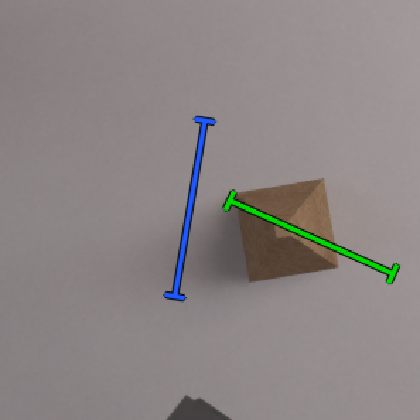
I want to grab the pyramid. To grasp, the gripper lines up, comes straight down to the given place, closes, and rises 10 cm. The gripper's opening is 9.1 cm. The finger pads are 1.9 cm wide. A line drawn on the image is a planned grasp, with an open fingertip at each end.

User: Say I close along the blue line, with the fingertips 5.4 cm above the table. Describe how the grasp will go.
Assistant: The fingers miss it, and close on air.
